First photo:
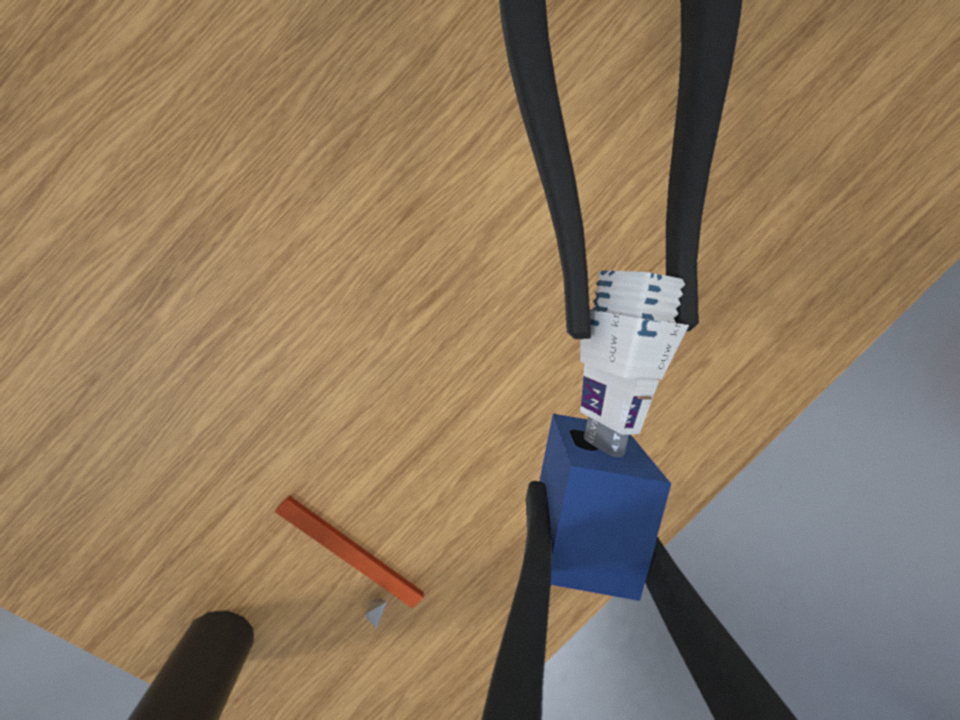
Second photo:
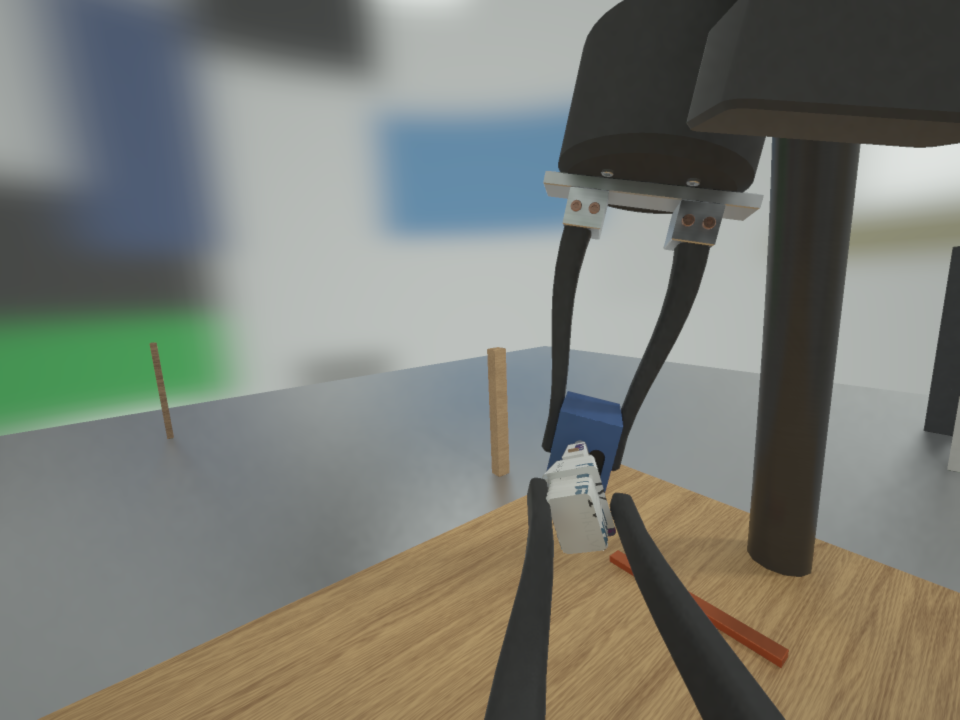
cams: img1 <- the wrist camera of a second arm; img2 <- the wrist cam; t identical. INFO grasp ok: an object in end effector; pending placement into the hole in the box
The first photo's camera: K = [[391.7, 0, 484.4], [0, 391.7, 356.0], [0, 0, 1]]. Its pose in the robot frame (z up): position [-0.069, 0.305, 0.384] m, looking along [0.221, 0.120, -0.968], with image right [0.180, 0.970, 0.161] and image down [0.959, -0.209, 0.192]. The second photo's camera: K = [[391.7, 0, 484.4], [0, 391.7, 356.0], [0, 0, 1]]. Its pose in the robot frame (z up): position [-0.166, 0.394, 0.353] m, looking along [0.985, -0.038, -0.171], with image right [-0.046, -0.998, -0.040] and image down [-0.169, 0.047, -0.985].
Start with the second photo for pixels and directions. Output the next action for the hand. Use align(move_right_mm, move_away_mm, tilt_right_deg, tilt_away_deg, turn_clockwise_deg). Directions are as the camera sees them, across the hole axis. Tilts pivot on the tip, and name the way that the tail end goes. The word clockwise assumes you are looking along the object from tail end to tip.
align(4.7, 4.4, -1, 0, 29)
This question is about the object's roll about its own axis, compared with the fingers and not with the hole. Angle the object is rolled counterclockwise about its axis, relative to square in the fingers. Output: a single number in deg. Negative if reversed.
28
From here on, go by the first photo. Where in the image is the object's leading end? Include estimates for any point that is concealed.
[603, 446]
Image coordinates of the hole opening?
[583, 439]
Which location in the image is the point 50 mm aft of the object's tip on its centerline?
[639, 278]
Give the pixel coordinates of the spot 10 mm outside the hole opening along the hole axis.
[589, 409]
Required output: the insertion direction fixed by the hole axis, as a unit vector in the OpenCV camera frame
[-0.16, 0.97, 0.19]
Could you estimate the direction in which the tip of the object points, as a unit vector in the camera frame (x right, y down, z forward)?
[-0.15, 0.97, 0.18]
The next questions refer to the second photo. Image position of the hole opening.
[594, 467]
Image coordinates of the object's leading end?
[583, 456]
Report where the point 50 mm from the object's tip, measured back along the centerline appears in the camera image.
[576, 522]
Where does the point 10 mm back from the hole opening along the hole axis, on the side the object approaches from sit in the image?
[593, 478]
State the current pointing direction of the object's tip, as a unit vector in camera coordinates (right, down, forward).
[0.28, -0.17, 0.95]
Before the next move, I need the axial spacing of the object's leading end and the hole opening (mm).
0.2 mm
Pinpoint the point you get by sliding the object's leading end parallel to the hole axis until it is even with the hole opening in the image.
[583, 455]
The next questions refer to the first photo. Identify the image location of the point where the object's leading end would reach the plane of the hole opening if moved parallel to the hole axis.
[602, 447]
